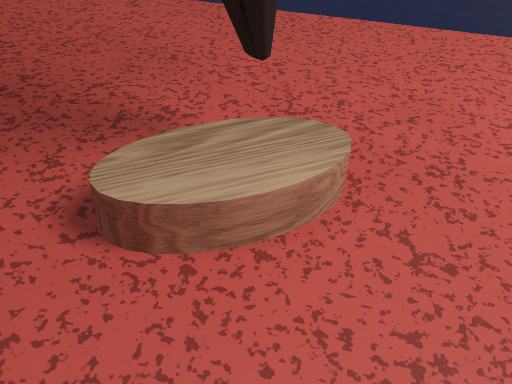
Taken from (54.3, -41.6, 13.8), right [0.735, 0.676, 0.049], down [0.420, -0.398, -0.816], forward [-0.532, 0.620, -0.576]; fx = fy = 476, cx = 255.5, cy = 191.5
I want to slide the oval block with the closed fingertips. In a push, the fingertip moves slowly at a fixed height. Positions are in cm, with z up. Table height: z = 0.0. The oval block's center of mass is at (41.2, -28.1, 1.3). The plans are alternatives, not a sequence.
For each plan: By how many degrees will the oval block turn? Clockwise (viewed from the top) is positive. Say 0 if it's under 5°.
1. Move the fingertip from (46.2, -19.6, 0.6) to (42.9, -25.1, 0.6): 0
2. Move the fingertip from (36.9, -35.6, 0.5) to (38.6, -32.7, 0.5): 0
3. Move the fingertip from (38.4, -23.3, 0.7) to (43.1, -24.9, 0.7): 37
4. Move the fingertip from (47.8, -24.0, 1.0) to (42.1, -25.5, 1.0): -20
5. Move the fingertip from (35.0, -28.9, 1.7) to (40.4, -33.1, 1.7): -31
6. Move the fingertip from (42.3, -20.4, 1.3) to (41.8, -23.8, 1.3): 0
